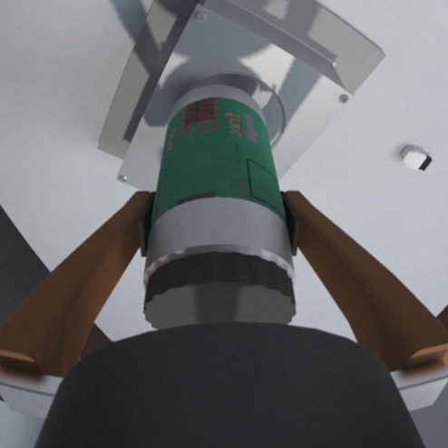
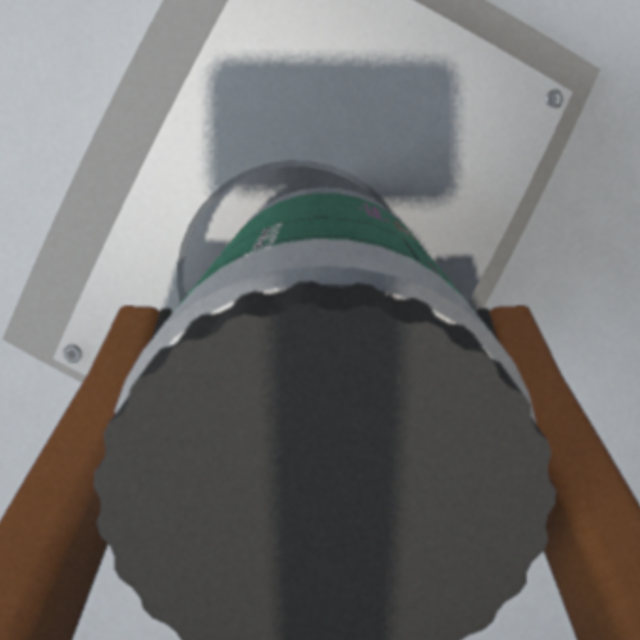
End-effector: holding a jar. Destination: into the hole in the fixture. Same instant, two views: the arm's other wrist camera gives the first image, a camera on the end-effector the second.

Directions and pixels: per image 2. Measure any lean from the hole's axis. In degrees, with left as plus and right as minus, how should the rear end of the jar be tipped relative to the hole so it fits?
-5°

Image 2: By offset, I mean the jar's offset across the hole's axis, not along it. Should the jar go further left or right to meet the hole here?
left

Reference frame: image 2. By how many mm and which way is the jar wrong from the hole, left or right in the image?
8.8 mm right

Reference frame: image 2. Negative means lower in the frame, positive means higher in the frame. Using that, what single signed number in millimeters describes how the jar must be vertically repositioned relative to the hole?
+1.6 mm

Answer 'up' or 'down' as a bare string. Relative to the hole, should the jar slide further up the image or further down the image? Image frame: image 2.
up
